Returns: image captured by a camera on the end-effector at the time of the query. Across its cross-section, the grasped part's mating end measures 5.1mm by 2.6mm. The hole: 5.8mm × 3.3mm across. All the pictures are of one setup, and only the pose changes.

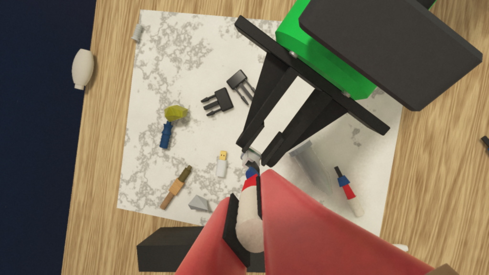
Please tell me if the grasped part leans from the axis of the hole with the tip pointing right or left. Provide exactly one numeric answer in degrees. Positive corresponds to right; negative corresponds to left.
1
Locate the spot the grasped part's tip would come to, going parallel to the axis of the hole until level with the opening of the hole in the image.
[255, 165]

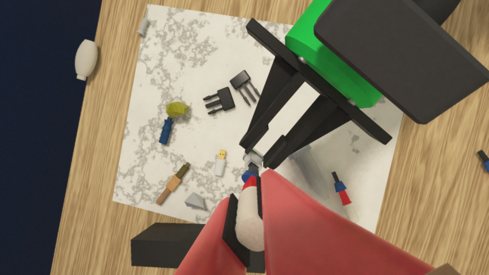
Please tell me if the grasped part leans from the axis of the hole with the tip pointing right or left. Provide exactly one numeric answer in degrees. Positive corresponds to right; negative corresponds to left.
0
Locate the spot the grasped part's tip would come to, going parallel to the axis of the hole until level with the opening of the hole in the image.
[253, 166]

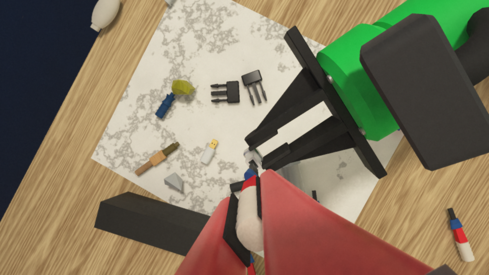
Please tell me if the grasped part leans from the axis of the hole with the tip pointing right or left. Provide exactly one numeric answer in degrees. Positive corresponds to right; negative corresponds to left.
0
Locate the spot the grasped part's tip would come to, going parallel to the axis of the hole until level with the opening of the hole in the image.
[253, 164]

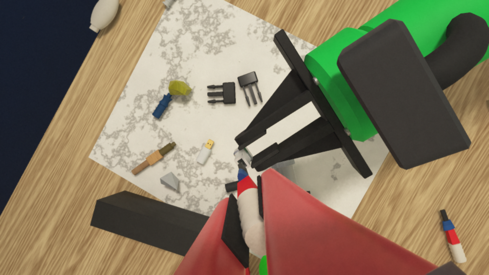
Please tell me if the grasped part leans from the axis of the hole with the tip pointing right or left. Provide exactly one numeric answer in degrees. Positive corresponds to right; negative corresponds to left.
-8
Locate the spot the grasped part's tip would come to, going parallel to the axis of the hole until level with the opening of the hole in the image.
[242, 161]

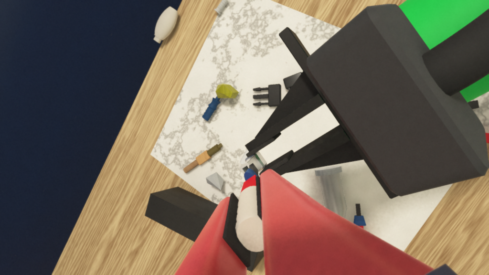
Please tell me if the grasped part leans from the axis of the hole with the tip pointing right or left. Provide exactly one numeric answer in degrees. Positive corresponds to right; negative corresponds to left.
-16
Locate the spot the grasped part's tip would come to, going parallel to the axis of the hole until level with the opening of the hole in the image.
[253, 167]

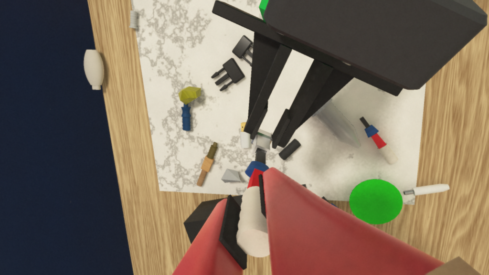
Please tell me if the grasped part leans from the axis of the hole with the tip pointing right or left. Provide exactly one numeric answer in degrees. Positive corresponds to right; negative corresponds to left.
0
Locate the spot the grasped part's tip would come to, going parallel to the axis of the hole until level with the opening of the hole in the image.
[260, 151]

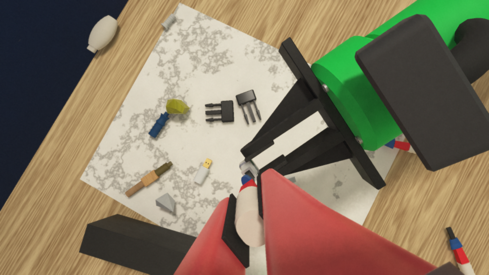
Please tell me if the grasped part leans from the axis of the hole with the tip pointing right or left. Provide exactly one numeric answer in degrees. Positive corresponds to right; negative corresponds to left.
0
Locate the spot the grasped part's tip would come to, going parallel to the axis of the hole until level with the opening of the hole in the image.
[249, 175]

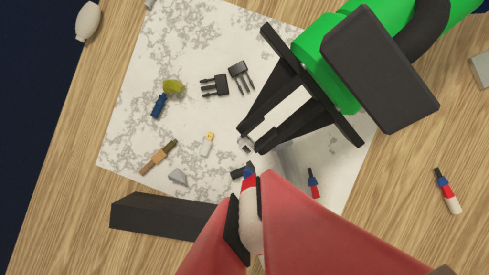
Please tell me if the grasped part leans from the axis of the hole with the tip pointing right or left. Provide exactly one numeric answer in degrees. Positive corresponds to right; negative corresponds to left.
0
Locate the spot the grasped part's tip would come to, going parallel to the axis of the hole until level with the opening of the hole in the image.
[249, 151]
